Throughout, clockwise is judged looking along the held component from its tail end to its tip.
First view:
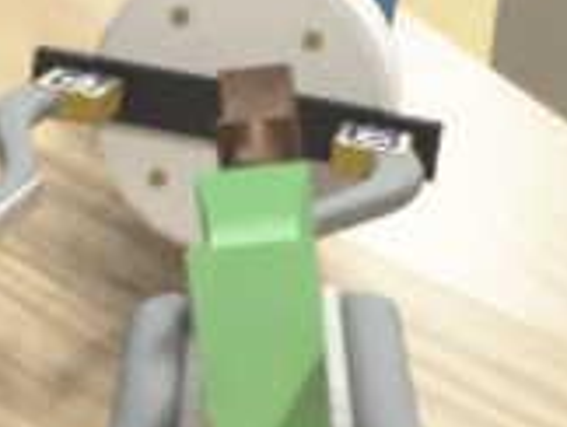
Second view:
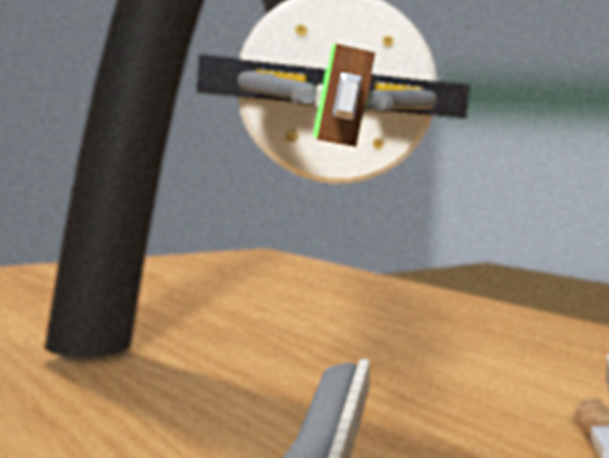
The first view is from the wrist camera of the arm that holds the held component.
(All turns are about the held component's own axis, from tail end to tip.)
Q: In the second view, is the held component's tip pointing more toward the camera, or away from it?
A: toward
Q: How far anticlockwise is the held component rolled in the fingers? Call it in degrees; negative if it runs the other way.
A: 6
